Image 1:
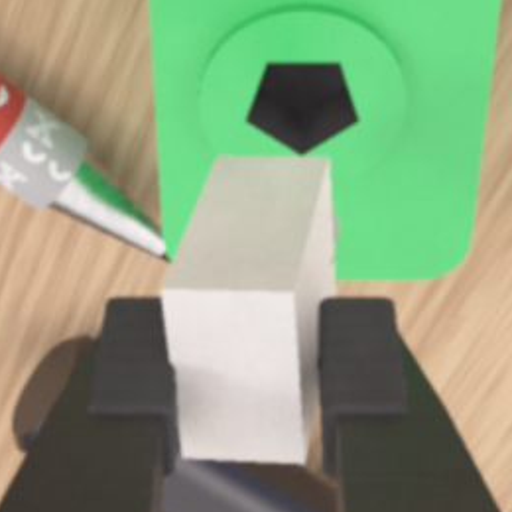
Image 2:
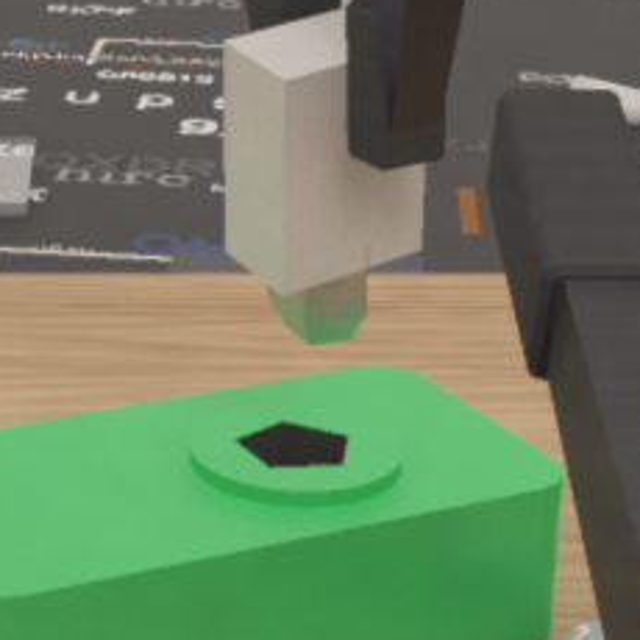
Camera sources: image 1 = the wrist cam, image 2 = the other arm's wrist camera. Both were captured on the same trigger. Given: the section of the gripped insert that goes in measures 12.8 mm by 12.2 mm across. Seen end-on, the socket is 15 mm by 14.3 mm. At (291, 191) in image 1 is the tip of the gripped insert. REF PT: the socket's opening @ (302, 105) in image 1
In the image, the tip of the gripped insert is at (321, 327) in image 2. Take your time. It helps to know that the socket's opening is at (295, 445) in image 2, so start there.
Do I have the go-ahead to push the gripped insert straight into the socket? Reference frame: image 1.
Not yet. Tilt the gripped insert's tail end 9° right and 7° away from the camera, pivoting on its tip. Roll it 5° clockwise, as seen from its tail end. Move the gripped insert 2 mm right and 2 mm toward the camera. Then slide it straight in.
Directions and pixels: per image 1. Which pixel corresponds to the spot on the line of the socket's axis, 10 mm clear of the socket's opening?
(304, 148)
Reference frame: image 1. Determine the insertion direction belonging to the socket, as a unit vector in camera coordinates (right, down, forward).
[0.01, -0.64, 0.76]
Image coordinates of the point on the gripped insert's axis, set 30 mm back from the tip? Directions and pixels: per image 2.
(325, 110)
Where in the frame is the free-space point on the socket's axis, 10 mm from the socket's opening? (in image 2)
(298, 371)
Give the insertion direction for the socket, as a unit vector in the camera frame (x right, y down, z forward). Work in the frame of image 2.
[-0.01, 0.96, 0.27]
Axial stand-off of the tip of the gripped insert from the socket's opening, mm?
16 mm
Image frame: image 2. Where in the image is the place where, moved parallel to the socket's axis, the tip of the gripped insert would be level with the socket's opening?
(316, 447)
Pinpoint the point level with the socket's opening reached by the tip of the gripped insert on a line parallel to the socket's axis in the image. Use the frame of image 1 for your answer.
(290, 119)
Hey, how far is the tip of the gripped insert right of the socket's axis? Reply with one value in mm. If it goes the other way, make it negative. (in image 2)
3
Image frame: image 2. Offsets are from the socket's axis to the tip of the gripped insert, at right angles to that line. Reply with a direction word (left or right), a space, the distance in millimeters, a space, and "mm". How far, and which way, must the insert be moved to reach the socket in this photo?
left 3 mm
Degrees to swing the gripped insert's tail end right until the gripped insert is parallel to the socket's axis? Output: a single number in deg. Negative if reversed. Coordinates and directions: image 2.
1
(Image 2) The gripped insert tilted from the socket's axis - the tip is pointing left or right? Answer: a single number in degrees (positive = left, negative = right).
-1
